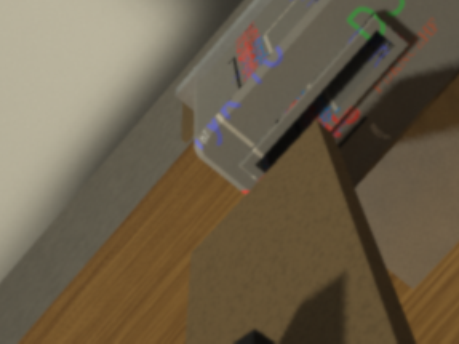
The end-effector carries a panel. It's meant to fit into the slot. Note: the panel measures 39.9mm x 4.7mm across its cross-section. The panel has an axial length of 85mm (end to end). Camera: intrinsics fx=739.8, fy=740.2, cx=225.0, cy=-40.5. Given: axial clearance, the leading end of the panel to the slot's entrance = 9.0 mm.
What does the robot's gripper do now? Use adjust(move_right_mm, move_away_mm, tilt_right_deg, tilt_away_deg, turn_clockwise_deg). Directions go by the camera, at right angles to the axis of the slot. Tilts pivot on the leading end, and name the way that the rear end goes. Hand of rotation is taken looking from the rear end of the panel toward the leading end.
adjust(19.2, -10.3, 2, 0, 0)
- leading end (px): (260, 193)
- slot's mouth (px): (324, 105)
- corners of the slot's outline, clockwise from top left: (376, 29), (395, 45), (273, 180), (254, 165)
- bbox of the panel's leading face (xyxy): [190, 119, 332, 265]
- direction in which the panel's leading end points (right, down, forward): [-0.01, -0.16, 0.99]
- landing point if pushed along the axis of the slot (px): (257, 175)
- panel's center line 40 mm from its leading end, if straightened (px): (283, 308)
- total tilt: 2°
